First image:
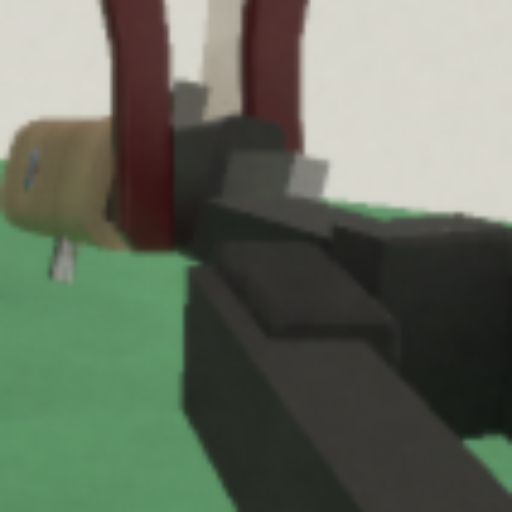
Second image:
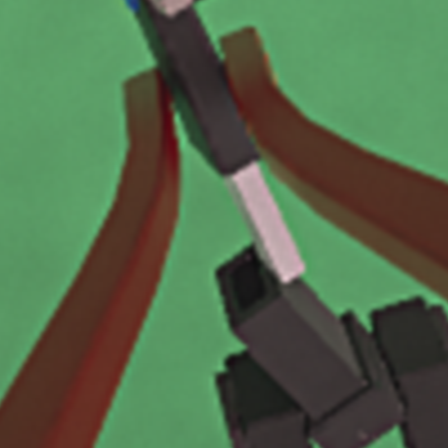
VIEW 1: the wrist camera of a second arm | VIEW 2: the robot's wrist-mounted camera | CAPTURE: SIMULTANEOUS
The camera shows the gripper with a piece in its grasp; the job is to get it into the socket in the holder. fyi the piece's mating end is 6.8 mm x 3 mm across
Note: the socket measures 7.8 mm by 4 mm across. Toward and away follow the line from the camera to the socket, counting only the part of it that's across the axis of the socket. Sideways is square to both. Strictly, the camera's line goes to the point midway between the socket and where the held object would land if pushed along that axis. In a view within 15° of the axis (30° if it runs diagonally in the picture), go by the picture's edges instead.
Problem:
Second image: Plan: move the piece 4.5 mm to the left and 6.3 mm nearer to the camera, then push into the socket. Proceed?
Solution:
No. That move goes the wrong way. Tilt the piece's rear end 16° to the left and 4° nearer to the camera, pivoting on its tip. Turn it 15° clockwise, as seen from its rear end. Shift the piece 4.5 mm to the left and 6.3 mm further from the camera. Then push it straight in.

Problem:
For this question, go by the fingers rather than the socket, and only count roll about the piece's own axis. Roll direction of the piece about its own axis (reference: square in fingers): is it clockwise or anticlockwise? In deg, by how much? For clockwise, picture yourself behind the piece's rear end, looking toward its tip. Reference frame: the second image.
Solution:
Anticlockwise, 15°

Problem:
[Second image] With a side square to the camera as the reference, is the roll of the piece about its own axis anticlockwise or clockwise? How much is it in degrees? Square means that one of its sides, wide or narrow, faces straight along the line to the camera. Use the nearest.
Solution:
Unclear from this view: somewhere between 6° clockwise and 24° anticlockwise. A closer look or another angle would help.
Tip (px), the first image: x=303, y=199
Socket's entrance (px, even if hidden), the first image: x=251, y=272
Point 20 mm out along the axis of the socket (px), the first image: x=123, y=226
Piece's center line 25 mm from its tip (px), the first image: x=208, y=191
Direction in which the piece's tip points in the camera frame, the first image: [0.14, 0.09, -0.99]
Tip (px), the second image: x=284, y=265
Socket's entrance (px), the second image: x=246, y=282
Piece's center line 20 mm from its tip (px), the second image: x=214, y=118
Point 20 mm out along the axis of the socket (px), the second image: x=145, y=174
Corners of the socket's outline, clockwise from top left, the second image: x=227, y=271, x=253, y=252, x=266, y=294, x=239, y=313
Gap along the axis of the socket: 2.5 mm
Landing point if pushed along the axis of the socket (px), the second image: x=296, y=278
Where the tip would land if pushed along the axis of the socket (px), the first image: x=321, y=205
